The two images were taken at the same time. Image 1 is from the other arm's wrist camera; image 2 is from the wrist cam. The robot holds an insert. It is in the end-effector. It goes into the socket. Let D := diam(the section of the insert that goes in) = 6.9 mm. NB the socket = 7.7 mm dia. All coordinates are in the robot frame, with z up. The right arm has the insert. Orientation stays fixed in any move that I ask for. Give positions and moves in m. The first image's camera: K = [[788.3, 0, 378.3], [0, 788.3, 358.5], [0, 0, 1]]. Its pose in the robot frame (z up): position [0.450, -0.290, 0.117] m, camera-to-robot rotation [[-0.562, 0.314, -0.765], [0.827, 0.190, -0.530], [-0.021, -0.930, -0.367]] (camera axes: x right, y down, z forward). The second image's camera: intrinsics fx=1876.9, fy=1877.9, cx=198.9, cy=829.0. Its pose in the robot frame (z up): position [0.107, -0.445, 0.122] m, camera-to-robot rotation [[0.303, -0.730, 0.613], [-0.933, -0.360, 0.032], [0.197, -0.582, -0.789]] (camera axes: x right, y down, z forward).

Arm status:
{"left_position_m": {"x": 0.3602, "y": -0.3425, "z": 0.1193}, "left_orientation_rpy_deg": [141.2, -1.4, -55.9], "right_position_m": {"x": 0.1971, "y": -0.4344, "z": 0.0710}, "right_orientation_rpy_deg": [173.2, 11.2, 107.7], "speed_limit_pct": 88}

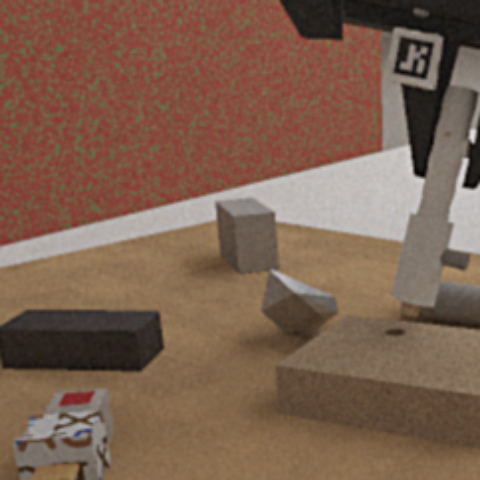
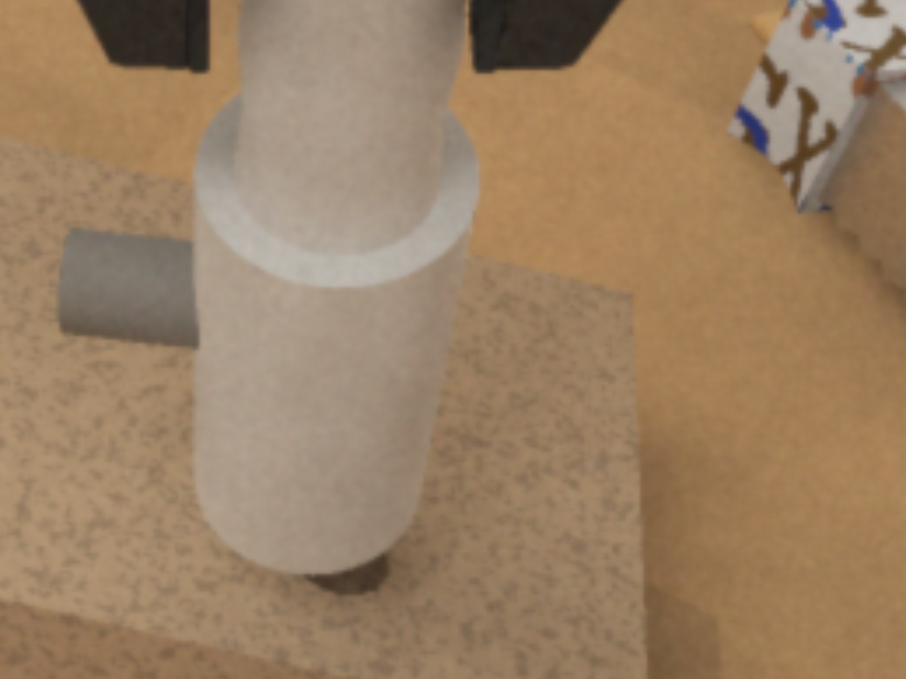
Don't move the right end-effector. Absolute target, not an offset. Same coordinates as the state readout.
{"x": 0.1971, "y": -0.4344, "z": 0.0710}
